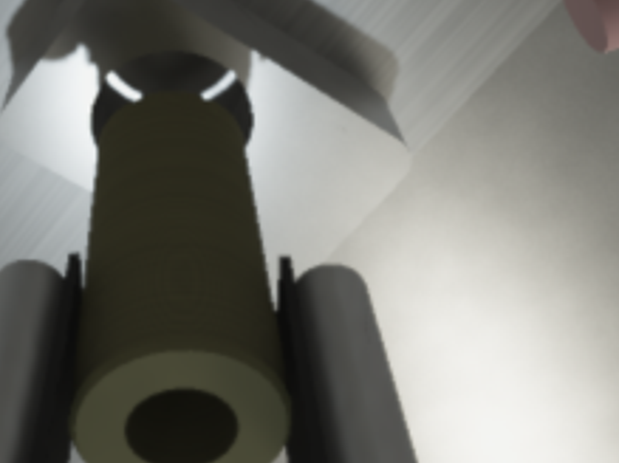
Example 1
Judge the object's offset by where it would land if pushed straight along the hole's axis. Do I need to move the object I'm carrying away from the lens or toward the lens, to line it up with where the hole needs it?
I need to move it toward the lens.

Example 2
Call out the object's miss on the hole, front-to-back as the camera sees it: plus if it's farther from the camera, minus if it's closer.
+4.0 mm
